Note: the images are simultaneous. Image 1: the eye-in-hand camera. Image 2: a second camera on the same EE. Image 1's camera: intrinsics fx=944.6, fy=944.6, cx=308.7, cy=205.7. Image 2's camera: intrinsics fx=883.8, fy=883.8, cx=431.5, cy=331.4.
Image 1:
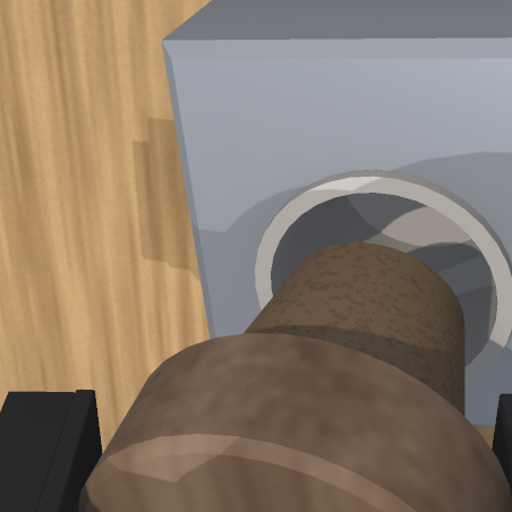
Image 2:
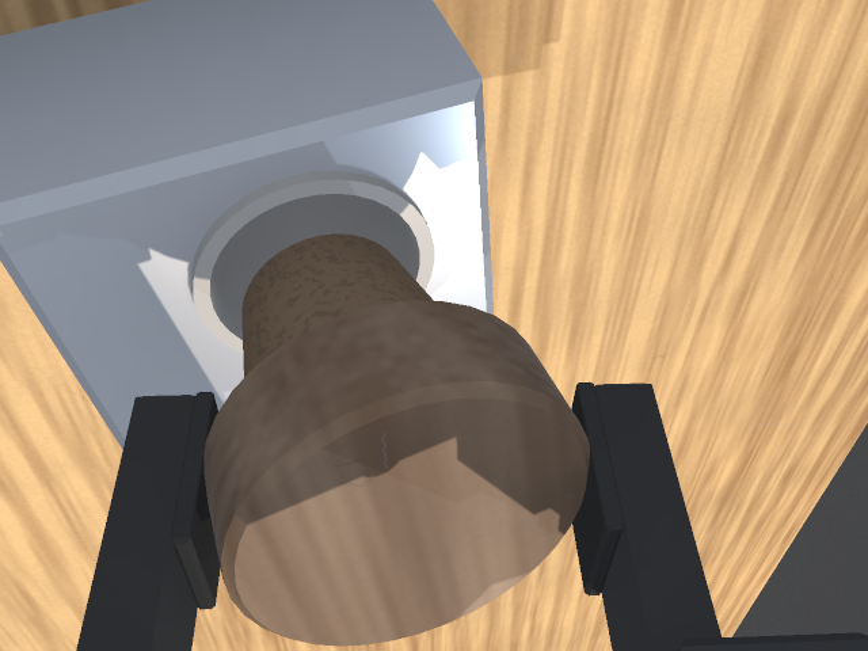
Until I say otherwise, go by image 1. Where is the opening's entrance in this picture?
(380,295)

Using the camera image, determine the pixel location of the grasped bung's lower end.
(373,316)

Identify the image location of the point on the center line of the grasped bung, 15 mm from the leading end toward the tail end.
(339,411)

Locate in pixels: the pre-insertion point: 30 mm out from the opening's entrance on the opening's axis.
(319,470)

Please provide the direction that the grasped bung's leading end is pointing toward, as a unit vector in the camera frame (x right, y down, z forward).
[0.28, -0.55, 0.78]

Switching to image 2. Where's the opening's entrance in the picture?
(318,279)

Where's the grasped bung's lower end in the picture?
(326,305)

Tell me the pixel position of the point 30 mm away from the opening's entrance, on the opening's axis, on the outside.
(379,467)

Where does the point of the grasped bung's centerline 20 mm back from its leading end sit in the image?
(370,414)

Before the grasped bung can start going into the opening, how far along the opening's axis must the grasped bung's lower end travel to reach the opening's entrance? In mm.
4.7 mm

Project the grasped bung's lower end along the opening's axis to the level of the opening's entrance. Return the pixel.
(318,280)

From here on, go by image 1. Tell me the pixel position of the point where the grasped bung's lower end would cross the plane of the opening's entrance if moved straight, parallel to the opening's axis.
(381,294)

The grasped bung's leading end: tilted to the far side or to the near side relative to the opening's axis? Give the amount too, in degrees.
Near side, 7°

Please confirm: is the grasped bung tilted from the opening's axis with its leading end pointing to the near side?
Yes

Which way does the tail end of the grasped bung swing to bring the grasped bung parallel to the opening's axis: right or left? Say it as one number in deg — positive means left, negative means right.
0

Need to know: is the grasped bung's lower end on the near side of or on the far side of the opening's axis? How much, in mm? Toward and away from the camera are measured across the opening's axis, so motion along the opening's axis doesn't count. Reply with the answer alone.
Near side, 0.1 mm

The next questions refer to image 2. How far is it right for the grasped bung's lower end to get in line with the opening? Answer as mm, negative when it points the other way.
0.0
